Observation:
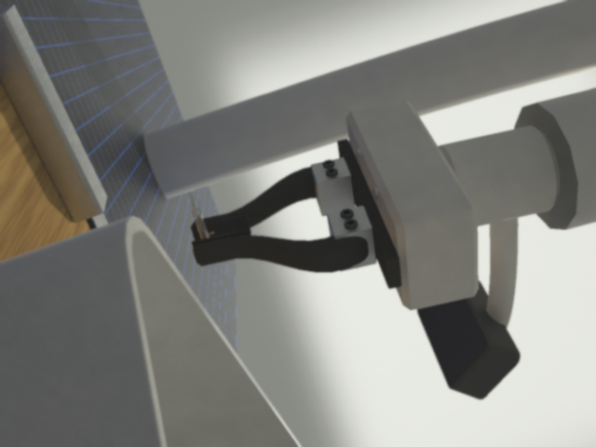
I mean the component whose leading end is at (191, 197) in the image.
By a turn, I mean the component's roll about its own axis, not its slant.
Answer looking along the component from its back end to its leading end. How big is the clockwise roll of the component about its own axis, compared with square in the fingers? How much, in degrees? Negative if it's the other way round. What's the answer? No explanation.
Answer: 8
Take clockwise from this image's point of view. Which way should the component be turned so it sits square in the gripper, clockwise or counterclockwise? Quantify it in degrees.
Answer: clockwise, 8°
